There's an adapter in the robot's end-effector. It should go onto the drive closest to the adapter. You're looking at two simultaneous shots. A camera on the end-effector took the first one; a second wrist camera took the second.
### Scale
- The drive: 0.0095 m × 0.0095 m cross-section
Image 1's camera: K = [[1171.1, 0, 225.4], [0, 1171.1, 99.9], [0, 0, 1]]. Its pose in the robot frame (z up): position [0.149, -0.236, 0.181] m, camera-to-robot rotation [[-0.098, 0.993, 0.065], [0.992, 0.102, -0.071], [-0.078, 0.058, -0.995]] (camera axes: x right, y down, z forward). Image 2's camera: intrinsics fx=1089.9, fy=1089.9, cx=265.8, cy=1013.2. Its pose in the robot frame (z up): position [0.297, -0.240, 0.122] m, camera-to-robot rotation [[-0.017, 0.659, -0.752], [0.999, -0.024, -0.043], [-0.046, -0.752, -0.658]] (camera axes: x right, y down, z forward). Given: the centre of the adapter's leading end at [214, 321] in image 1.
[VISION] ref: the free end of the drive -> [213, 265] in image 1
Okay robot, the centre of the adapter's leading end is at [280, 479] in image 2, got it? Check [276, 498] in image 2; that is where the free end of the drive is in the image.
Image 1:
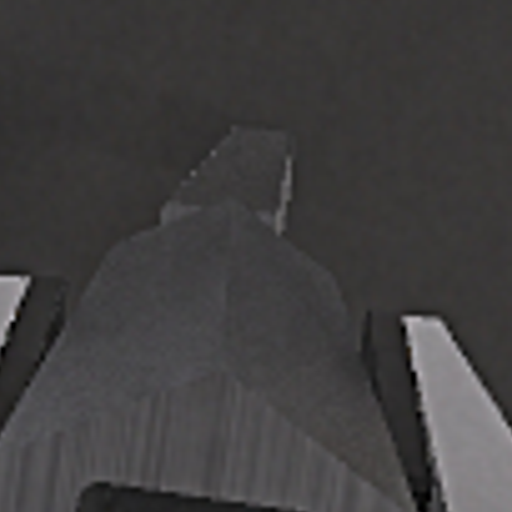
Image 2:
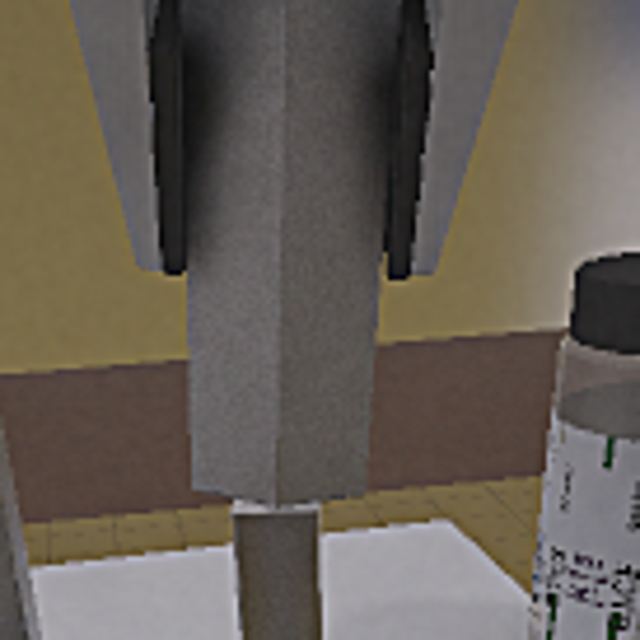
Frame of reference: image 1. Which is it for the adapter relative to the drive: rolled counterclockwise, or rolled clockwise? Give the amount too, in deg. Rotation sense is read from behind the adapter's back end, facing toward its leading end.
Clockwise, 3 deg
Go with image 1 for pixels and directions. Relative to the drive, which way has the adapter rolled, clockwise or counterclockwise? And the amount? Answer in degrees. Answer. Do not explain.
Clockwise, 3 deg
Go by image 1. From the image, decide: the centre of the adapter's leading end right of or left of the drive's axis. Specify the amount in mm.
Right, 0.3 mm
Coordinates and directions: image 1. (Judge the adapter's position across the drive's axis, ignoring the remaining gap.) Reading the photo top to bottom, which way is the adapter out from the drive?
Toward the bottom
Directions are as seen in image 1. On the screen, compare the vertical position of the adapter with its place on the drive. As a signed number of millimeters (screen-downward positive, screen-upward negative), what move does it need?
-3.9 mm
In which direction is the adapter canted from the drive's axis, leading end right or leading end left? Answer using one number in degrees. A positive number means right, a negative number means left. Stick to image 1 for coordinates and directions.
-4
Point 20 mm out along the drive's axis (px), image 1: [187, 325]
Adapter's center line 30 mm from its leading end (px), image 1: [200, 461]
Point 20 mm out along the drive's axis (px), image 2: [268, 282]
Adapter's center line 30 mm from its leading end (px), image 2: [289, 111]
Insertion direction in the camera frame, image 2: [0.05, 0.75, 0.66]
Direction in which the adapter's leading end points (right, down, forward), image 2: [-0.02, 0.75, 0.66]
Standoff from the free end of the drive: 3.0 mm
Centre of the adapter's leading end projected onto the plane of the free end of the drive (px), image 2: [282, 509]
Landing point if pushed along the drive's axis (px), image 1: [217, 312]
